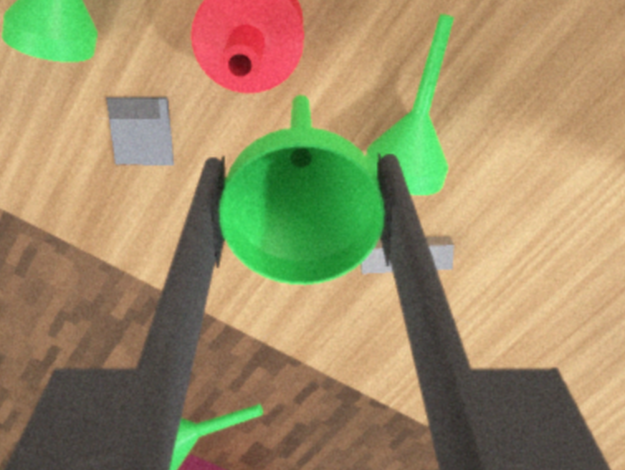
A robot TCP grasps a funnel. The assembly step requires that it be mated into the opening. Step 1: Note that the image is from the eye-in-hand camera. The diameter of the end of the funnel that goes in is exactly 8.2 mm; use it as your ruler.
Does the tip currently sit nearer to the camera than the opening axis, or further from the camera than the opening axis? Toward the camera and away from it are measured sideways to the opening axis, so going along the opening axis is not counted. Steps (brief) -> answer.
Tip at (300, 103), opening at (239, 65)
Gap along the axis ≈ 19.7 mm
Pushed straight in, it lands at (300, 85)
Its miss has a component of 11.6 px further from the camera
Scale that way ≈ 2.45 px/mm
Offset = 11.6 / 2.45 = 4.7 mm
=> Further
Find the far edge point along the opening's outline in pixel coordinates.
(238, 76)
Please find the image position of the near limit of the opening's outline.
(241, 53)
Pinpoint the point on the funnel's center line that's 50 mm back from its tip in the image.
(301, 163)
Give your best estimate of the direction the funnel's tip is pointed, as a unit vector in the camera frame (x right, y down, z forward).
[0.03, -0.46, 0.89]
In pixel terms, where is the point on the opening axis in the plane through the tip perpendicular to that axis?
(235, 81)
